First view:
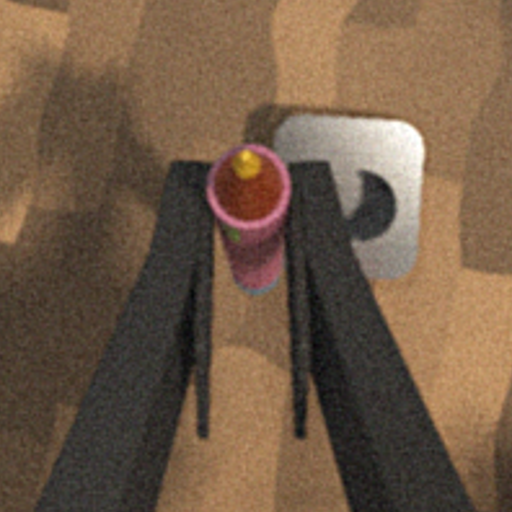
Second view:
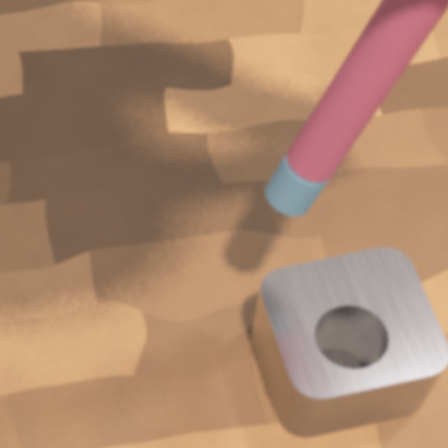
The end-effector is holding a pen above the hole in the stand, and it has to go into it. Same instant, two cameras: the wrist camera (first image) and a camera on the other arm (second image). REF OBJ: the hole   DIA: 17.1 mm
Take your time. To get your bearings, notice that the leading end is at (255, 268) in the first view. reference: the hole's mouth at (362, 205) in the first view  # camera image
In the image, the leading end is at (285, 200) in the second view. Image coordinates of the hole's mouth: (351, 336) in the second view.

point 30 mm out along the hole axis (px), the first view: (378, 233)
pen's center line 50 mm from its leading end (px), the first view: (252, 236)
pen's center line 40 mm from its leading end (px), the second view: (379, 57)
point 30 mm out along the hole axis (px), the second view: (380, 264)
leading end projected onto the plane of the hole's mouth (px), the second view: (272, 257)
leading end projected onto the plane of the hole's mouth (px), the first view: (254, 244)
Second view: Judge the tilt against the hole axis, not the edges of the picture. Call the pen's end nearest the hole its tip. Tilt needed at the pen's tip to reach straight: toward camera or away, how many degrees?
Away, 13.0°
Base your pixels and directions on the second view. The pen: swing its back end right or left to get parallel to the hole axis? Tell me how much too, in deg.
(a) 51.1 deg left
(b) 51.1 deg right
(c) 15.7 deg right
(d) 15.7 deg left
d
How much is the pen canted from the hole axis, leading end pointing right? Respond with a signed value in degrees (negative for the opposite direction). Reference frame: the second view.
-15.7
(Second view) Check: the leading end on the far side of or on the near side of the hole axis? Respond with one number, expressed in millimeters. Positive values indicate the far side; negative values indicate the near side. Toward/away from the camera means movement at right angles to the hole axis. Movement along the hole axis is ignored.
15.7
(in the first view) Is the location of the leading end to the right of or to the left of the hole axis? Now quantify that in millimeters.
left, 26.2 mm
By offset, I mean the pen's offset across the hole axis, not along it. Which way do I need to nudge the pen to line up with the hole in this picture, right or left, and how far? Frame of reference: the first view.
Right, 26.2 mm
